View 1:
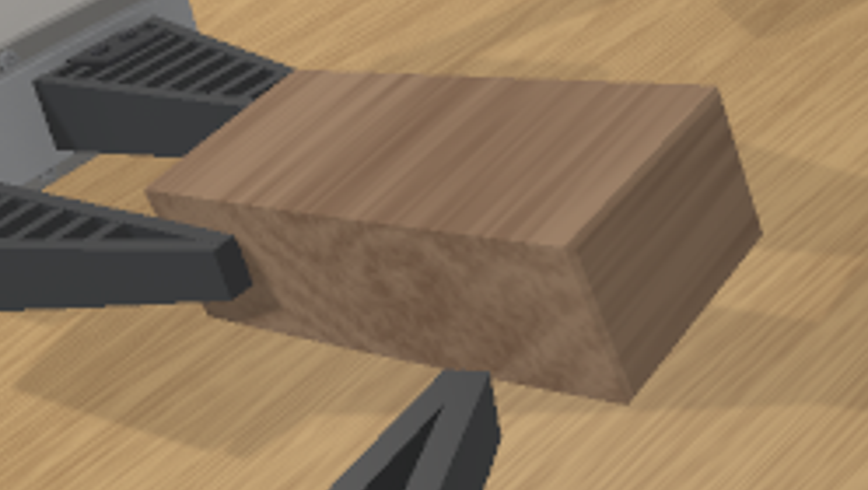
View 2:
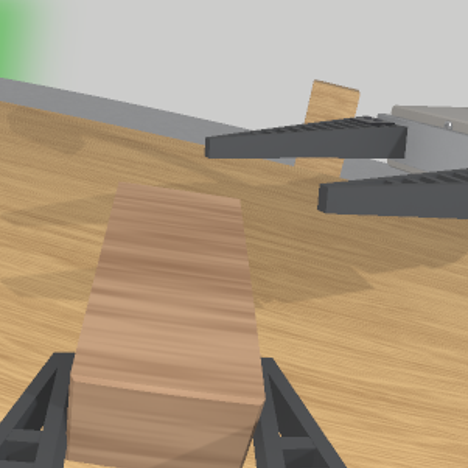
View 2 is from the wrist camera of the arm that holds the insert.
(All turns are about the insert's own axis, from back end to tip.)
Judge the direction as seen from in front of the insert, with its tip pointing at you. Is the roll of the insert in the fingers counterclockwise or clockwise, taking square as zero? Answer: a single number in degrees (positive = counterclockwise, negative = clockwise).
7
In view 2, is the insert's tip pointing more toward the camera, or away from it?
away
